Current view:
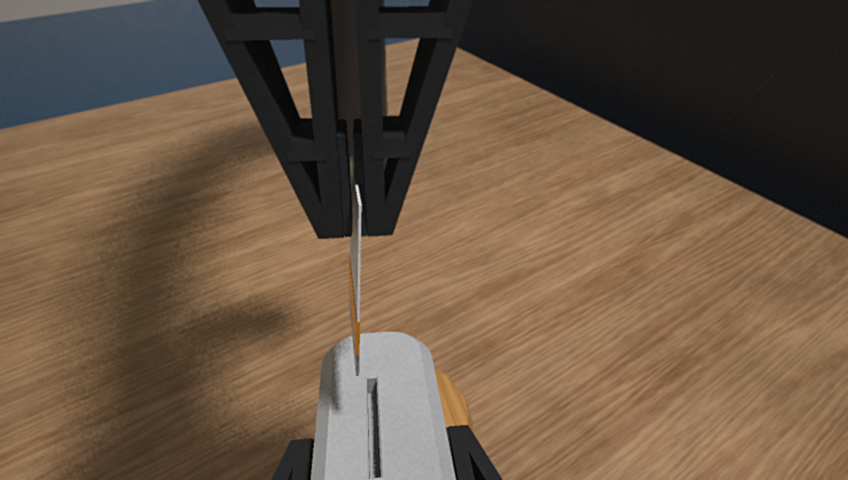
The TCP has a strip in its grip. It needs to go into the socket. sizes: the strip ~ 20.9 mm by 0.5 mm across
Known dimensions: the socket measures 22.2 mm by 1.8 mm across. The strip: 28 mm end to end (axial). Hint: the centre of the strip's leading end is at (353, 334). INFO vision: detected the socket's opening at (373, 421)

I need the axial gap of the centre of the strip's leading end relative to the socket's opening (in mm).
13
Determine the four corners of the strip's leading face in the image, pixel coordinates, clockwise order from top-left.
(348, 302), (351, 302), (359, 374), (355, 374)
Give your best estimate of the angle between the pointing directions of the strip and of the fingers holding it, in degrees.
4
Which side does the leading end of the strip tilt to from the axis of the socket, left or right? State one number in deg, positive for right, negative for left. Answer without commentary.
-4
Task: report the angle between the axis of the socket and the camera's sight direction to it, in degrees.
45
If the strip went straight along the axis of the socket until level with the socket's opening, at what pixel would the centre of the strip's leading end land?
(357, 390)
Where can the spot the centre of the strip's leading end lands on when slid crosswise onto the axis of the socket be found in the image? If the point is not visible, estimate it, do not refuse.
(369, 362)
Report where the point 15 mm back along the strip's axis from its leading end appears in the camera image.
(354, 257)
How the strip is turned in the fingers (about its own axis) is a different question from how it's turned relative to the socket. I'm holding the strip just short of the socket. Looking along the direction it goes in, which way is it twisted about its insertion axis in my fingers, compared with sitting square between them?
Counterclockwise
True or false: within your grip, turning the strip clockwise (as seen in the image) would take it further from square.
False
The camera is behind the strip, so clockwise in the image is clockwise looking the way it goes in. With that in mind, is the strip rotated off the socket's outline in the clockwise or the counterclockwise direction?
It's rotated off in the counterclockwise direction.
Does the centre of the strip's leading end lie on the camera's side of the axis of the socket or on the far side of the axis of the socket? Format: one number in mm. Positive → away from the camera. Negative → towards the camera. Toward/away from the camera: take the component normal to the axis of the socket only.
8
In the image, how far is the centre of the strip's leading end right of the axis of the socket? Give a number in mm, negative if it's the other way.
-2
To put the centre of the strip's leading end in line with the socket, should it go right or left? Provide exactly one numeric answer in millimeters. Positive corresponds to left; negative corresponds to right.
-2
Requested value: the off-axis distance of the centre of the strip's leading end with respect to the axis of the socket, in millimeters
8
